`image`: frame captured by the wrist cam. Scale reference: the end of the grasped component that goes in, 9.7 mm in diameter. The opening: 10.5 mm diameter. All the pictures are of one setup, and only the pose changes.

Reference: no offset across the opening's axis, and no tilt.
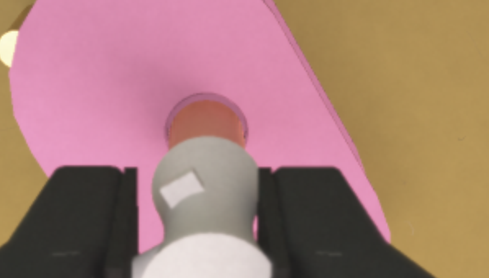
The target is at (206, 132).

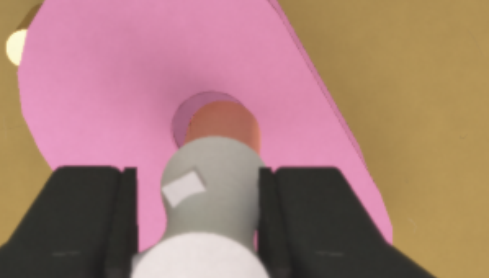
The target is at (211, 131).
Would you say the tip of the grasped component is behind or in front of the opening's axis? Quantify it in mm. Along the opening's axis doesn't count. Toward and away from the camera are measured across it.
0 mm

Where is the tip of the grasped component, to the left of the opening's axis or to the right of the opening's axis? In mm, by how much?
2 mm right

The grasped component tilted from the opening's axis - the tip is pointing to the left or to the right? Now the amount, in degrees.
3.7 deg right
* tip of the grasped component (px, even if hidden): (223, 134)
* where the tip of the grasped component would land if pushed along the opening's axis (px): (223, 128)
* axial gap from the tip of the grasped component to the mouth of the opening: 3 mm

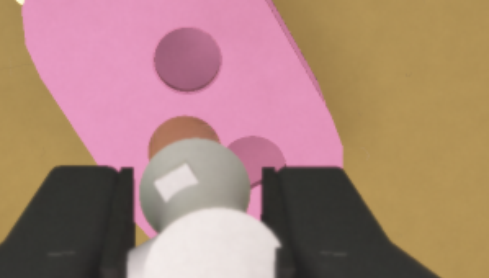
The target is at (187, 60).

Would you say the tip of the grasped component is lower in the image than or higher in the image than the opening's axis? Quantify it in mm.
5 mm lower

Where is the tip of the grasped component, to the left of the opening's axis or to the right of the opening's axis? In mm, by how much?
0 mm

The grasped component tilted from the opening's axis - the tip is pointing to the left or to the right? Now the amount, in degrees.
4.1 deg left
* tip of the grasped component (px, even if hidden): (184, 150)
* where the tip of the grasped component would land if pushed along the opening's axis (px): (186, 88)

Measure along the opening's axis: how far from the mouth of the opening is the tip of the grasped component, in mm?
Can't tell exactly from nearly end-on: roughly 19 to 37 mm. A look from the side would help.

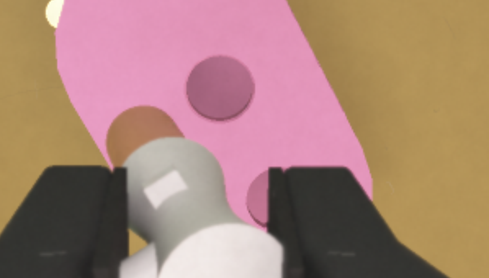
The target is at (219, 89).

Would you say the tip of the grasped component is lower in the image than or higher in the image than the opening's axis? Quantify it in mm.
0 mm

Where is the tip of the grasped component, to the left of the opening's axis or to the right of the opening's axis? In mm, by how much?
11 mm left

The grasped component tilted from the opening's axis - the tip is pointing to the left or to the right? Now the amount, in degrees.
11.9 deg left
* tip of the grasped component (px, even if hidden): (142, 140)
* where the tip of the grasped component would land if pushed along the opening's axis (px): (150, 88)

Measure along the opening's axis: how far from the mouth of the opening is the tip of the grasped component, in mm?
Can't tell exactly from nearly end-on: roughly 16 to 34 mm. A look from the side would help.

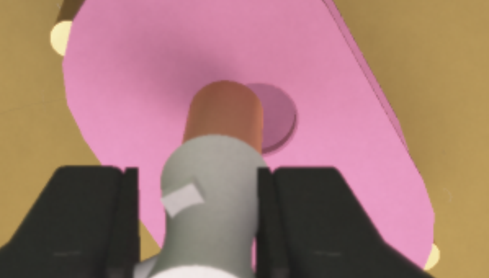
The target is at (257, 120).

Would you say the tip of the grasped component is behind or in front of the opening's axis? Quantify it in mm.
3 mm in front

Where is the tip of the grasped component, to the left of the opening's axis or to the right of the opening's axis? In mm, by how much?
4 mm left

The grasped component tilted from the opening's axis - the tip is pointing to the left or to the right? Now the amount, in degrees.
4.5 deg right
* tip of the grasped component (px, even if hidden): (226, 113)
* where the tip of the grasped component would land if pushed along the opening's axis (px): (225, 104)
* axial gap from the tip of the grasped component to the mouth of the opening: 3 mm
